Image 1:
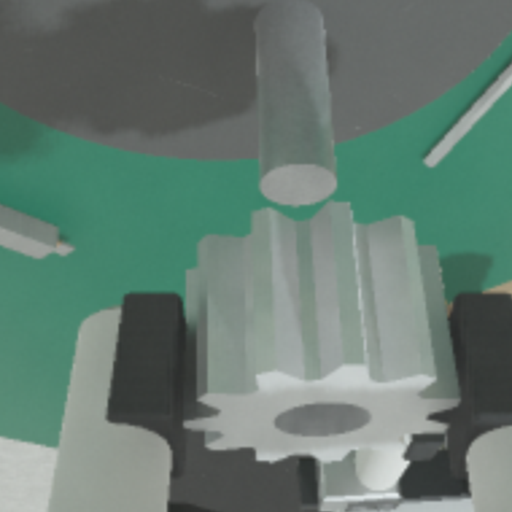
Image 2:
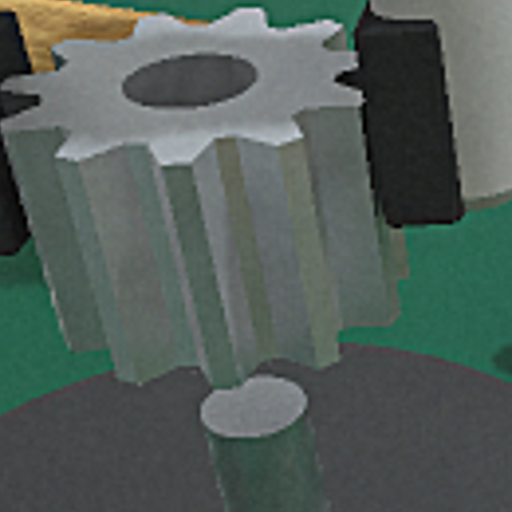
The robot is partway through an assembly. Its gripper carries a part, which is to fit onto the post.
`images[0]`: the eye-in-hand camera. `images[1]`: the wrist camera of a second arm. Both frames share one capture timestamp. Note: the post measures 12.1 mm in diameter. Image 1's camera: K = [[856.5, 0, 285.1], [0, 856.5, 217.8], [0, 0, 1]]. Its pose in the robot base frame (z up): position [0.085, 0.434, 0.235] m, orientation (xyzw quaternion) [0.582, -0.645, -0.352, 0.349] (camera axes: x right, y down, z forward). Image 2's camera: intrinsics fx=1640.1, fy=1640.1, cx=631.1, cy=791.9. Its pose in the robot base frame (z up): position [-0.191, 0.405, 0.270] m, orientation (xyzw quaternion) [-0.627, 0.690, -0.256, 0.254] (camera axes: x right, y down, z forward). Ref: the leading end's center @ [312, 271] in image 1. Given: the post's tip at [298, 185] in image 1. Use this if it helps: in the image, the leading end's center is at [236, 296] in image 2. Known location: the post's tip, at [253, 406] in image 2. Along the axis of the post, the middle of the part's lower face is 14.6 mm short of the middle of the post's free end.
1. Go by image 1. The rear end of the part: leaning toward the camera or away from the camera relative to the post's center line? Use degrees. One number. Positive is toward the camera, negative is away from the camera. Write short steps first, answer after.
Leading end at [312, 271]
20 mm back along its center line: [321, 399]
If it were straight, that would be at [320, 401]
The difference has a component of 1.9 px toward the camera
At about 2.37 px/mm, that's 1.9 / 2.37 = 0.8 mm
Its rear end leans asin(0.8 / 20) = 2° that way, so its leading end points away from the camera
Answer: +2
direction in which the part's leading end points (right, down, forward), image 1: [-0.04, -0.84, 0.54]
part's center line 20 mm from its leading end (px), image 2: [196, 111]
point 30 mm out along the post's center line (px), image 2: [193, 155]
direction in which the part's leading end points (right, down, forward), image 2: [0.03, 0.70, 0.71]
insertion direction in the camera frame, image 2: [0.03, 0.67, 0.74]
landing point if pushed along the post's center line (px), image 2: [263, 411]
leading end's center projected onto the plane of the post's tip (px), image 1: [306, 188]
